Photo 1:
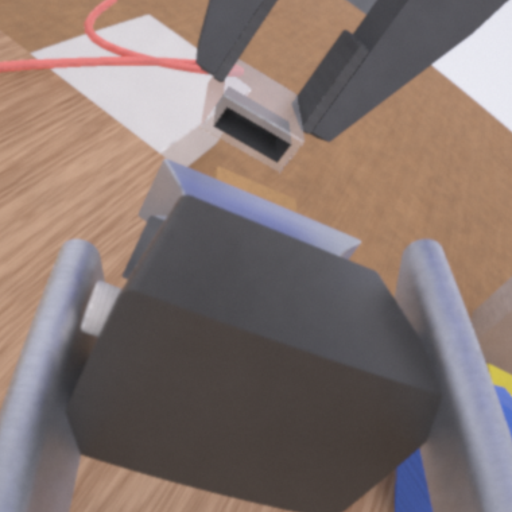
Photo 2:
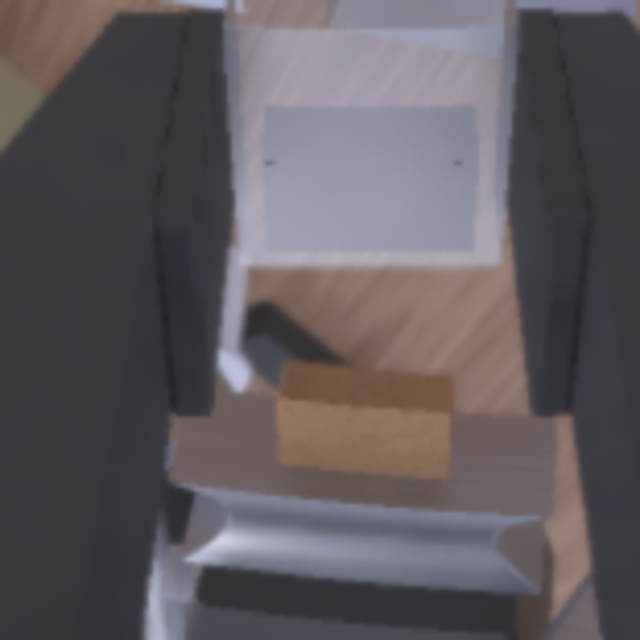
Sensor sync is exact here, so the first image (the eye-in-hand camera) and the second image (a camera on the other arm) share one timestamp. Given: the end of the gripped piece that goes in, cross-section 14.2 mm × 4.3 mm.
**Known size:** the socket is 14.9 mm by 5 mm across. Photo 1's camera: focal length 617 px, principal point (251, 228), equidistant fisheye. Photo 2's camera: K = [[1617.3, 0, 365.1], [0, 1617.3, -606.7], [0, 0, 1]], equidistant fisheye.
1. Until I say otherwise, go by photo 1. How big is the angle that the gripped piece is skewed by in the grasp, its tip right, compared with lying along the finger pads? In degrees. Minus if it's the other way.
0.0
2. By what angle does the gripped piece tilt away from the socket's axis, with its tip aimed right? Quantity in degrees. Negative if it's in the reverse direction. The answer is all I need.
0.0
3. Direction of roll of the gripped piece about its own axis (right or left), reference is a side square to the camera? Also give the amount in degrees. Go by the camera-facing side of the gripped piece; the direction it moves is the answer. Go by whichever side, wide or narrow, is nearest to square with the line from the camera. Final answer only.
26.3° right
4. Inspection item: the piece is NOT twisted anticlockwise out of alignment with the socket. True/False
False
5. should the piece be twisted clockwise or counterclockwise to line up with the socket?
clockwise
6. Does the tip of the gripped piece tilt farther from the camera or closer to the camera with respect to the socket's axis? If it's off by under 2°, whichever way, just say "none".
none
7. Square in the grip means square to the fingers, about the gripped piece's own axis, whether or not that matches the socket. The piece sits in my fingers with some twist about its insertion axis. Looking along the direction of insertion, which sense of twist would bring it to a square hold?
Counterclockwise
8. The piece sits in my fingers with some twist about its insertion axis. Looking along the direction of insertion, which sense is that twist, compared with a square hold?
Clockwise
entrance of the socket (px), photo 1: (252, 135)
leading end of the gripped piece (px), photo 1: (251, 192)
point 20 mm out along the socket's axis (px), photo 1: (253, 189)
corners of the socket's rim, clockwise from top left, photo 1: (226, 106), (291, 144), (277, 163), (213, 126)
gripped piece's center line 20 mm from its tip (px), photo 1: (251, 269)
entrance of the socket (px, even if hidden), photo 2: (370, 227)
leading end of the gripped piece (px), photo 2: (366, 387)
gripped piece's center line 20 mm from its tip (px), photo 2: (366, 508)
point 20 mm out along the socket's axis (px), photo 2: (369, 382)
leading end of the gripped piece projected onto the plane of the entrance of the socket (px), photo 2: (366, 226)
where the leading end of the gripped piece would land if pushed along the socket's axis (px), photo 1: (251, 135)
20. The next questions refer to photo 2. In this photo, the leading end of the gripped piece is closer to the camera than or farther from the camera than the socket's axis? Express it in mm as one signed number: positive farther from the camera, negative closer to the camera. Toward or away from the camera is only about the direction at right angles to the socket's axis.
0
